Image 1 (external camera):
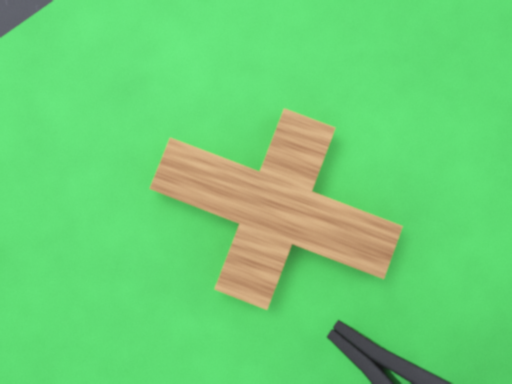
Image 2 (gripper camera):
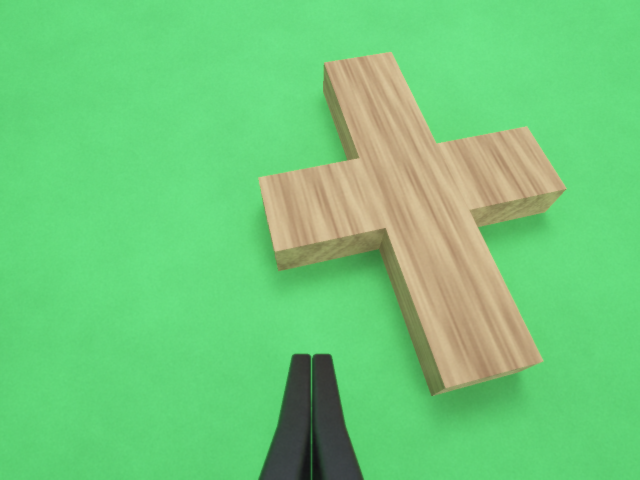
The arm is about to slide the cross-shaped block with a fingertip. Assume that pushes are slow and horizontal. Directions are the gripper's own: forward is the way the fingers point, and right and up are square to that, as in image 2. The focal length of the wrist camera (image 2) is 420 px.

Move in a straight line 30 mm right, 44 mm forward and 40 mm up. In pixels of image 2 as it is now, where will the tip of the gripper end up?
[398, 211]

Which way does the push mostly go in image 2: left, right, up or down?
up

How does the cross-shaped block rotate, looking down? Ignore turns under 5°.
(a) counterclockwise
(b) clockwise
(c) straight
c
